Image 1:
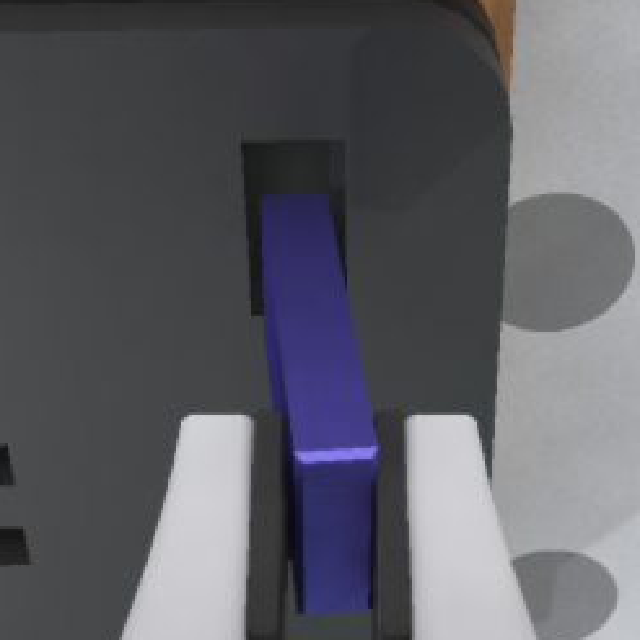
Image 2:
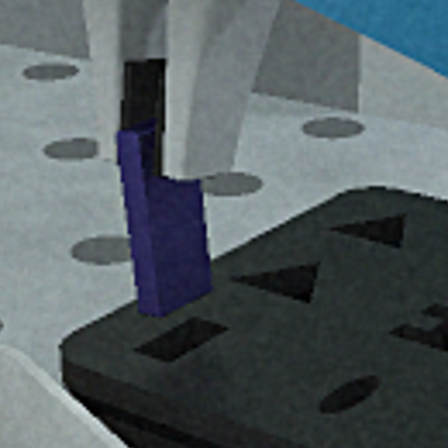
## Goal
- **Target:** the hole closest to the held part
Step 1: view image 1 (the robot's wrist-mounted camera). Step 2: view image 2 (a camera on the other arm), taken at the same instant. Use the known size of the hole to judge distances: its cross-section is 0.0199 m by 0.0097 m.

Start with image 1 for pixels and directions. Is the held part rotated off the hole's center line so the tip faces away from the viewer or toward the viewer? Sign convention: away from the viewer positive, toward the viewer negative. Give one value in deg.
0

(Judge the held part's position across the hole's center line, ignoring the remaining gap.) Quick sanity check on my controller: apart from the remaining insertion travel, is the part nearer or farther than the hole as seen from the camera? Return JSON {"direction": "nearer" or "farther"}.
{"direction": "nearer"}

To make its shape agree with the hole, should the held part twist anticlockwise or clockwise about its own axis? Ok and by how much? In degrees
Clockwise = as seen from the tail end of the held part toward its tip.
Anticlockwise, 1 deg

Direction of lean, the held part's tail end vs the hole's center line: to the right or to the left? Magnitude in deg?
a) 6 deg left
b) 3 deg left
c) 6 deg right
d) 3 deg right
c
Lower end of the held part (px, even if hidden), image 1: [294, 267]
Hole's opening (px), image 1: [296, 231]
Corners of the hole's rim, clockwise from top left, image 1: [240, 141], [344, 139], [347, 314], [251, 315]
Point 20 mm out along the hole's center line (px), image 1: [291, 352]
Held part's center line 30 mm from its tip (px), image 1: [327, 481]
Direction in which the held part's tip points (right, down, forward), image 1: [-0.10, -0.59, 0.80]
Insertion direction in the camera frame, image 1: [0.00, -0.60, 0.80]
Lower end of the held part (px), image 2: [176, 303]
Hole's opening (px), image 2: [182, 339]
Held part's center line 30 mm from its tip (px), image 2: [158, 155]
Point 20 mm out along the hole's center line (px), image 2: [178, 246]
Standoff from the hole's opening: 8.4 mm
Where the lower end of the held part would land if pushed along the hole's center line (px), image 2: [178, 341]
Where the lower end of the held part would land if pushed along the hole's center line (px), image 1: [295, 220]

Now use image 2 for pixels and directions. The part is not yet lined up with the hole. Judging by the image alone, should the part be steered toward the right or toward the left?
Toward the right

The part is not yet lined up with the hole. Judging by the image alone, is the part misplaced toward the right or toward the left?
Toward the left
